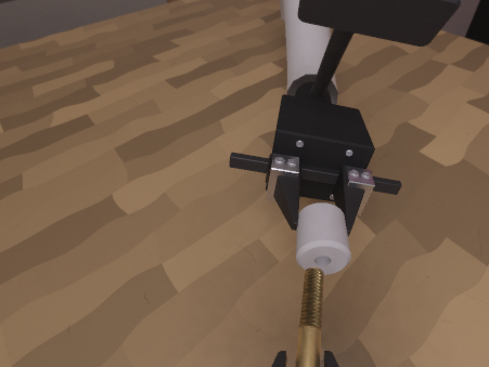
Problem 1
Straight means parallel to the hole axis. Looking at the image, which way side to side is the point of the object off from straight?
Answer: Right
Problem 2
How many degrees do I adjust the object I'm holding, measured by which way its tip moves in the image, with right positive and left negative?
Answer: -6°
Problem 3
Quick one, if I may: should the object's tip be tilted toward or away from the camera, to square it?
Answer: Away
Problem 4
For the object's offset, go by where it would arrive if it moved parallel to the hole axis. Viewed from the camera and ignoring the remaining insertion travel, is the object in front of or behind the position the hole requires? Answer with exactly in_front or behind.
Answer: in_front
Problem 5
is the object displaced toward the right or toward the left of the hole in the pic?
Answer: toward the left
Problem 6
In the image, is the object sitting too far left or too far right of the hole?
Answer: Left
